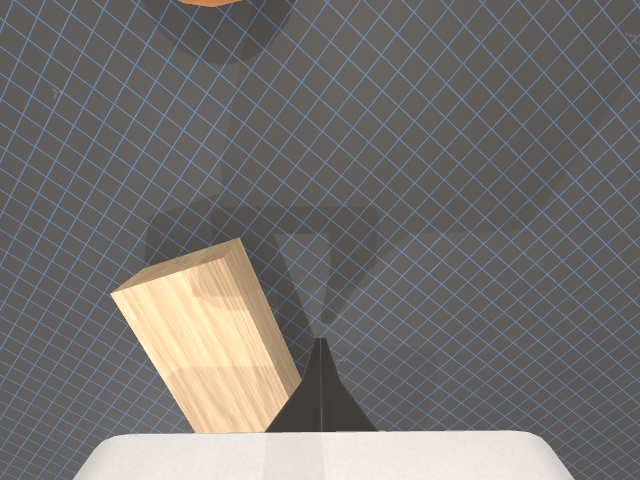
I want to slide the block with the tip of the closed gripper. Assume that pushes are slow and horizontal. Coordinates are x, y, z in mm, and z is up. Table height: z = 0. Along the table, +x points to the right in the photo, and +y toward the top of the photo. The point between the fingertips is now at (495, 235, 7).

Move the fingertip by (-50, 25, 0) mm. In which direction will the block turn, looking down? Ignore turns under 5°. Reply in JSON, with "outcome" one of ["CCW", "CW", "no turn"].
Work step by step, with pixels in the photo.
The push goes from (320, 341) to (213, 295).
In the photo, it goes mostly left.
The center of mass is at (231, 365). Projected to the push's height, it's at (234, 358).
The push's line passes above the center of mass.
Pushing left, above the center of mass, turns it counterclockwise.
Answer: {"outcome": "CCW"}
